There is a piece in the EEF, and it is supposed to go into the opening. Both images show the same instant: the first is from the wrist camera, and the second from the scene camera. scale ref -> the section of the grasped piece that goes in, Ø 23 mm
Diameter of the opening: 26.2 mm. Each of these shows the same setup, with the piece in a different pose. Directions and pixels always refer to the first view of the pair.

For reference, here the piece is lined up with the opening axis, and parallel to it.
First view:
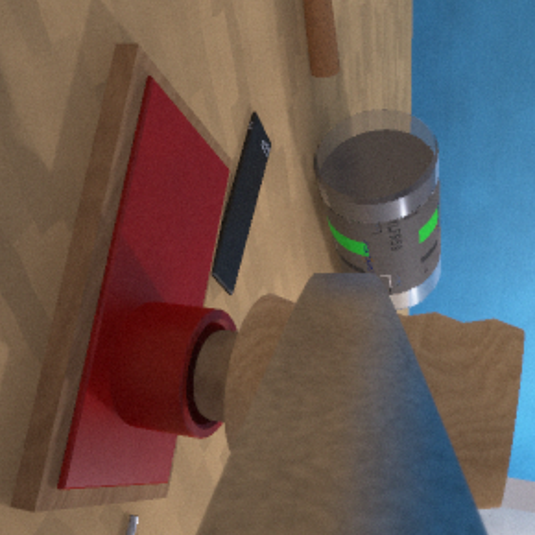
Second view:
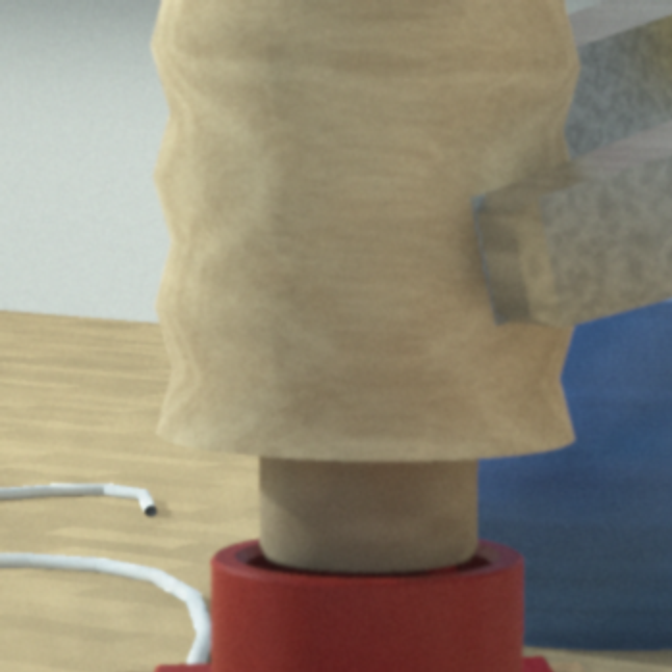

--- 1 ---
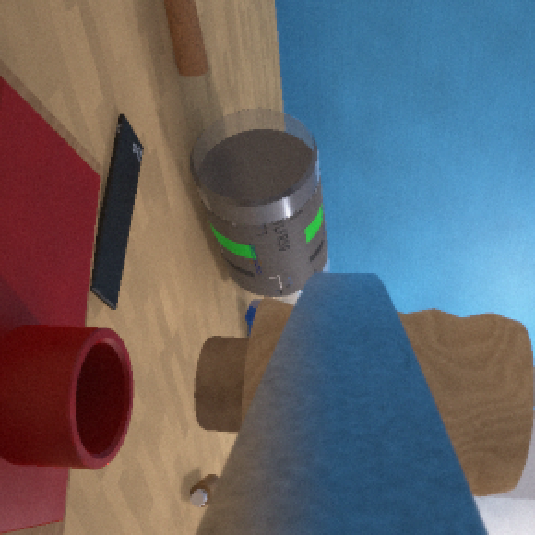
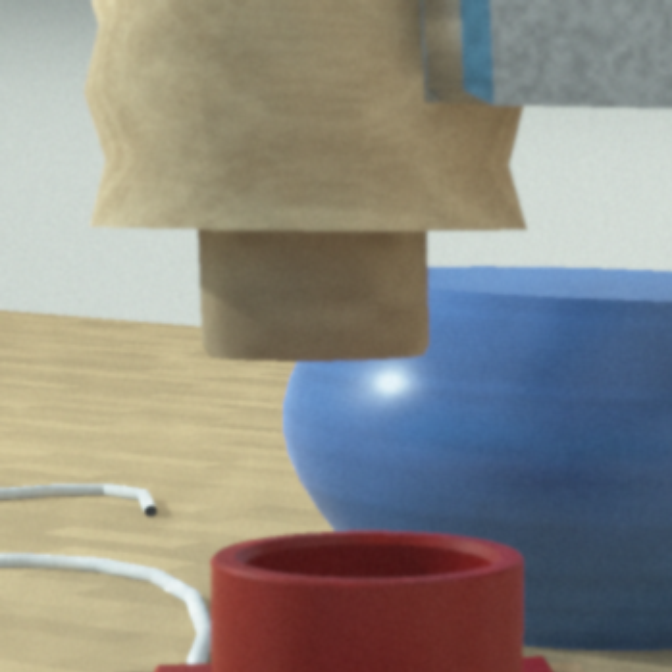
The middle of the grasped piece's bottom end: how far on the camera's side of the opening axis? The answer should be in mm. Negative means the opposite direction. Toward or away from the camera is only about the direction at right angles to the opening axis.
-6.1
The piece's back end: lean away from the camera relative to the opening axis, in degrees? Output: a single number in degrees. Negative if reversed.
1
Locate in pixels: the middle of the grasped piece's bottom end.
(207, 382)
